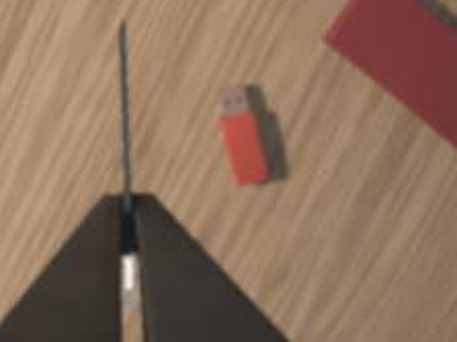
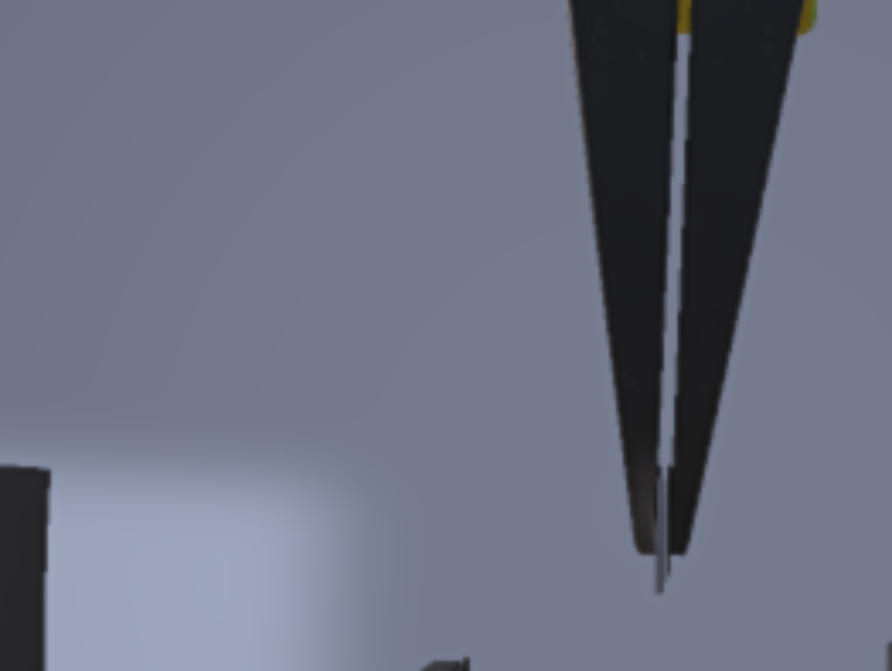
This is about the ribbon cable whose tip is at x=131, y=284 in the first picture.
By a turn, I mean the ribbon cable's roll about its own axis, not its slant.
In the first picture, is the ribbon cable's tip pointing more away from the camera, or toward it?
Away
